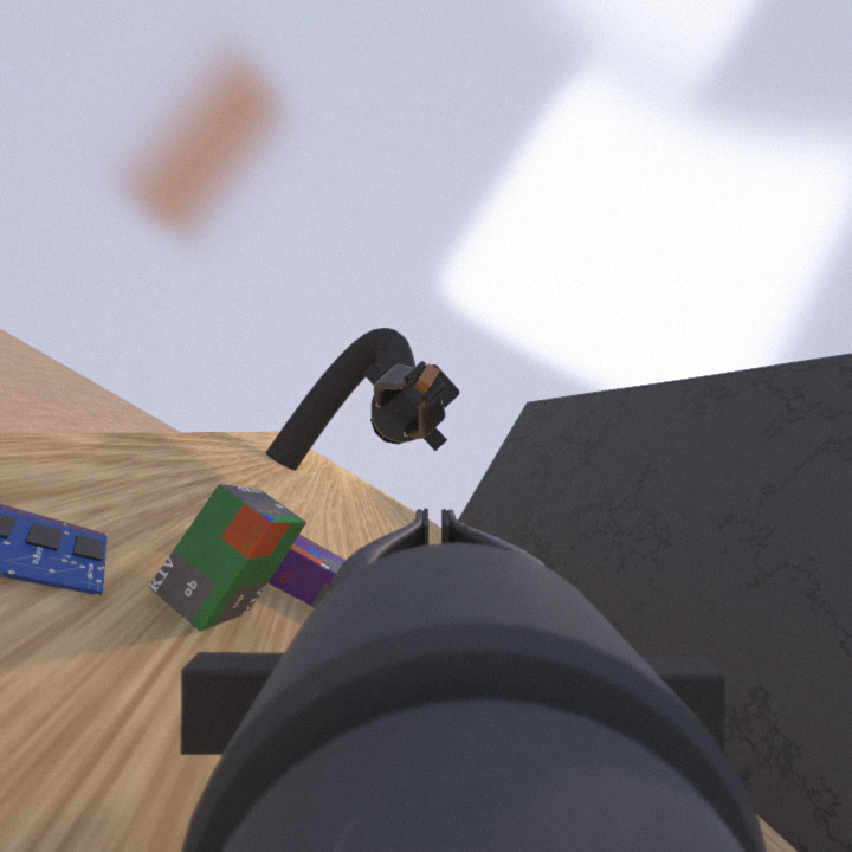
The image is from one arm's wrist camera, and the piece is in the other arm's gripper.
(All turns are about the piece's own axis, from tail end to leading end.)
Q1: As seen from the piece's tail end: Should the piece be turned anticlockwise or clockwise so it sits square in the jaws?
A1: Anticlockwise
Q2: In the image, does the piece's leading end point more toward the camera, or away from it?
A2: Toward
